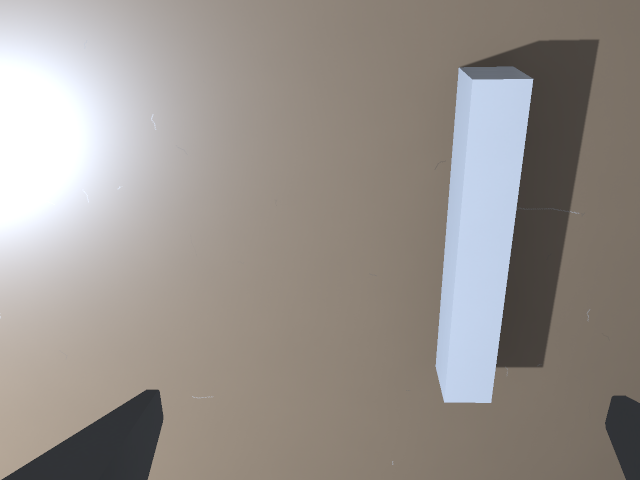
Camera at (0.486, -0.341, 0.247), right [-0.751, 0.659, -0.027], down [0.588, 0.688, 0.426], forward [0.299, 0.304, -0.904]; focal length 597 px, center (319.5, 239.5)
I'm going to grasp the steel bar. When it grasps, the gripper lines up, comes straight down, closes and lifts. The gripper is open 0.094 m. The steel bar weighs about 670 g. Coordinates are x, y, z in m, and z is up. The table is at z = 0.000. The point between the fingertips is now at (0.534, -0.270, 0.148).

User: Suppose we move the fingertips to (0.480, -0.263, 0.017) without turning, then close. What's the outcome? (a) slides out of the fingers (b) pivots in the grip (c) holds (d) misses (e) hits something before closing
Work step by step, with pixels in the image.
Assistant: Open fingertips: (359, 114) and (605, 114)
Their height above the table: 0.017 m
Way in: clear.
The fingers overlap it by 0.010 m from their tips.
Width at the pads: 0.022 m
Once gripped, the pads press on it head-on.
Weight: about 670 g
Center of mass: (476, 247), 0.059 m horizontally from the middle of where it's gripped
That's more twist than the pads can resist.
Answer: b

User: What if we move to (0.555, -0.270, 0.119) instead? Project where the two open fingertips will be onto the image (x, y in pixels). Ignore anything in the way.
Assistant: (139, 369) and (493, 373)

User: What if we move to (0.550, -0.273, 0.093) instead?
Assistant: (168, 301) and (482, 304)

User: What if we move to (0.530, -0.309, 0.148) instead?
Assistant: (22, 268) and (520, 271)

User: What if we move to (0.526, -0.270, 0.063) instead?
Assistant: (246, 221) and (527, 223)

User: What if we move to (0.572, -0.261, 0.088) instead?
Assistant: (153, 353) and (442, 357)
